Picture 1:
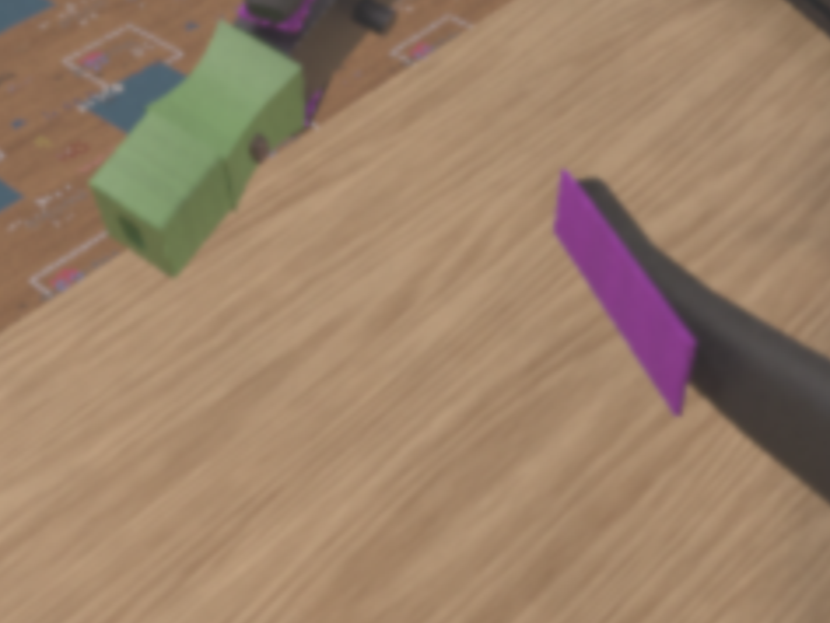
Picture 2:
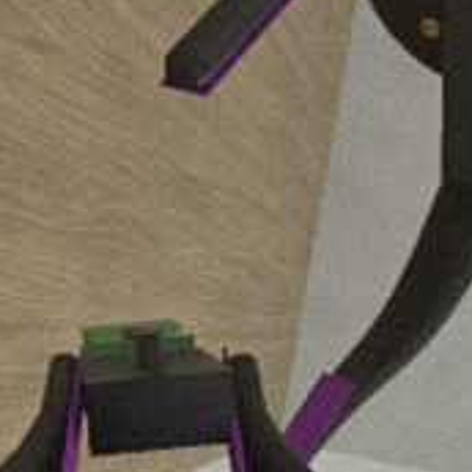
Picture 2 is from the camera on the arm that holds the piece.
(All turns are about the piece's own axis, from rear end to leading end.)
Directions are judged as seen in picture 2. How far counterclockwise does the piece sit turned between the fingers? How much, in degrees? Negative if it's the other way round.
5
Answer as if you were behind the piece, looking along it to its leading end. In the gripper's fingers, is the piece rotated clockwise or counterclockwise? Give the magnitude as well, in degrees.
counterclockwise, 5°
